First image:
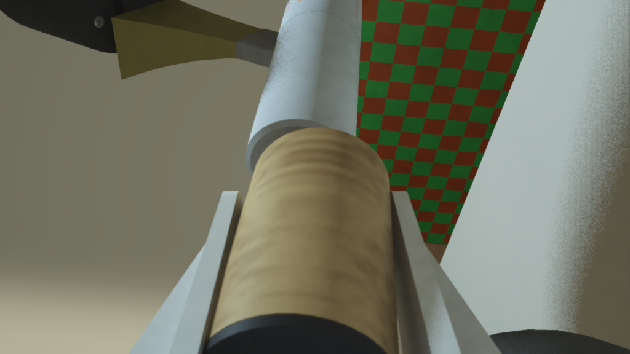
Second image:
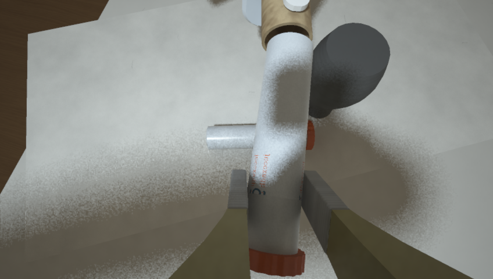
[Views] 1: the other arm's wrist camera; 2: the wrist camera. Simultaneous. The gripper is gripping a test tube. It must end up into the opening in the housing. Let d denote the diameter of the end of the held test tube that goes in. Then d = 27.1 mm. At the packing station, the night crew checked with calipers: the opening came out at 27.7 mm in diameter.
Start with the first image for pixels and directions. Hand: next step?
Tilt the test tube's back end 7 degrees further from the camera, pivoting on its tip. Shift the test tube 5.8 mm to the right and 1.0 mm nearer to the camera. Then guide it straight in.
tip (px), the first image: x=299, y=166
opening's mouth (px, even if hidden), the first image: x=320, y=187
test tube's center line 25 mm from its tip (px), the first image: x=308, y=108
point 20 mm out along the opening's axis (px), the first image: x=326, y=143
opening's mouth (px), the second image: x=286, y=41
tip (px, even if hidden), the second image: x=289, y=47
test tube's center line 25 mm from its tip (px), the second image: x=285, y=85
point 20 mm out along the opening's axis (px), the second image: x=287, y=69
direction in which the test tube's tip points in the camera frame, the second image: [0.14, -0.96, 0.25]
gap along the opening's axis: 8.9 mm
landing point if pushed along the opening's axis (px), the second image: x=289, y=34
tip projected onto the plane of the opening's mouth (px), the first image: x=295, y=187

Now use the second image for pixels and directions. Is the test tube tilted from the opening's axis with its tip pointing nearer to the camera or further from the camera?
further

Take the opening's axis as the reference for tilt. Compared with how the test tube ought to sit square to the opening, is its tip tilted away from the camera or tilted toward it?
Away from the camera
